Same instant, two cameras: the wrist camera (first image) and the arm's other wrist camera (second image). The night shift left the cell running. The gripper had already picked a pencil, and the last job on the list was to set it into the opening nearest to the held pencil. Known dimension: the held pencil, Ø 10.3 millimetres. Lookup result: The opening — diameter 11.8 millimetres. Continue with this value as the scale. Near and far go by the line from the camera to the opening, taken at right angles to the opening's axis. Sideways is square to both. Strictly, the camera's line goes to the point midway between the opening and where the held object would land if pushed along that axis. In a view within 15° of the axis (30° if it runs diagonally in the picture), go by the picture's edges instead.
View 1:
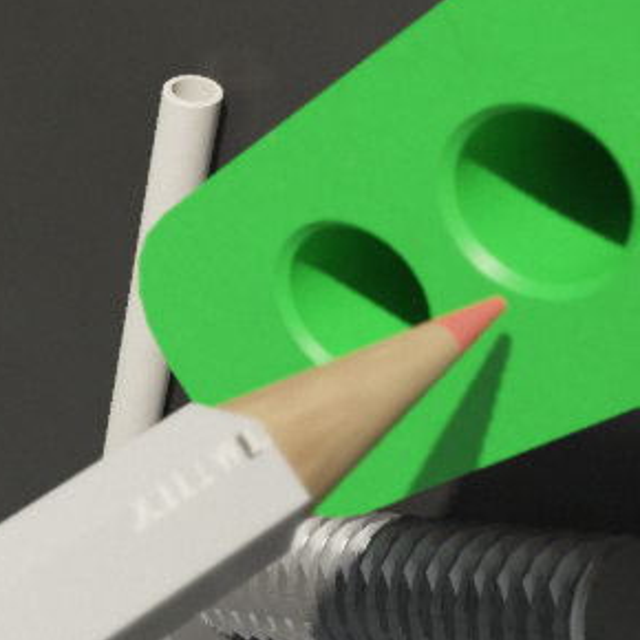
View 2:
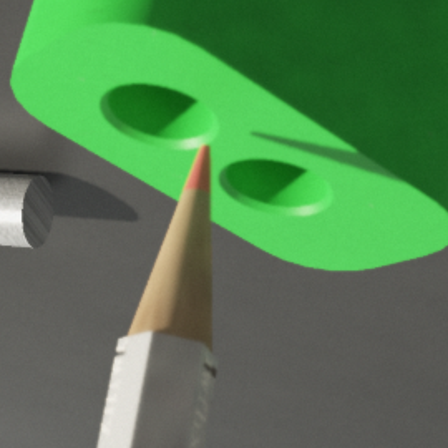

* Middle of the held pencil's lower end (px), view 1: (499, 304)
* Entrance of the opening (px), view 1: (532, 202)
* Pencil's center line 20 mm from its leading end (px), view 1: (277, 451)
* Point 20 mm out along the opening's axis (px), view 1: (316, 332)
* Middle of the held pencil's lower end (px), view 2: (206, 146)
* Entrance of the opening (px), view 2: (158, 117)
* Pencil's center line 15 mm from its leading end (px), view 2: (182, 275)
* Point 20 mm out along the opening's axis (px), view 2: (113, 283)
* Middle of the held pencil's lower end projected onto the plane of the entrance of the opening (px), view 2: (212, 122)
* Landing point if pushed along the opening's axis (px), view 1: (527, 286)
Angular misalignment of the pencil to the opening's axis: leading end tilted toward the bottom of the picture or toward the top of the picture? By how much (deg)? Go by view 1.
1 deg up
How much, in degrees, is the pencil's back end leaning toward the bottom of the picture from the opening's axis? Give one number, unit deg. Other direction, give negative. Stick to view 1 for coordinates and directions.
1
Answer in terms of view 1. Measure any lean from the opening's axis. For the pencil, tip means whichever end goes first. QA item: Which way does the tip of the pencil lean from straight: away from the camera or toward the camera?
The tip leans 3° toward the camera.
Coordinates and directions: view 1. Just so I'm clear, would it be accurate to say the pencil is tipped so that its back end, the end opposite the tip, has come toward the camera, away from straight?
No
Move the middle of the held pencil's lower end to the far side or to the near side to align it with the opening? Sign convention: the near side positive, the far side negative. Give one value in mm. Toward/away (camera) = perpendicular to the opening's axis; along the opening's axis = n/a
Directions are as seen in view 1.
4
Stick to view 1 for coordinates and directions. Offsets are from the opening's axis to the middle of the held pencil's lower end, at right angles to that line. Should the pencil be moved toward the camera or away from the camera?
toward the camera
